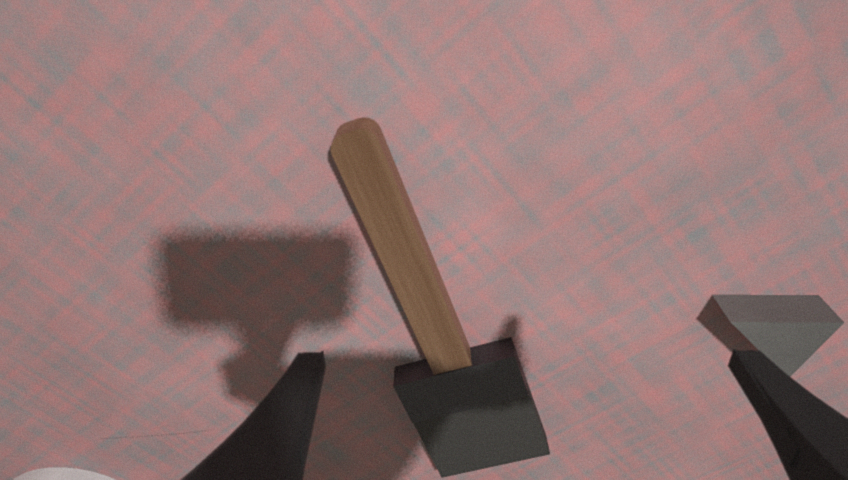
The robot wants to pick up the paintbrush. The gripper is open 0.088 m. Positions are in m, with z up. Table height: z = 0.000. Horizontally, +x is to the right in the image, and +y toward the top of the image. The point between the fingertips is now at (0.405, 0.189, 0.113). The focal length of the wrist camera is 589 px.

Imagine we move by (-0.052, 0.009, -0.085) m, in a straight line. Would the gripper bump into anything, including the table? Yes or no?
No

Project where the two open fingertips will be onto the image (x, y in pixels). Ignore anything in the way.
(204, 162) and (467, 160)

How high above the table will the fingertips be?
0.028 m
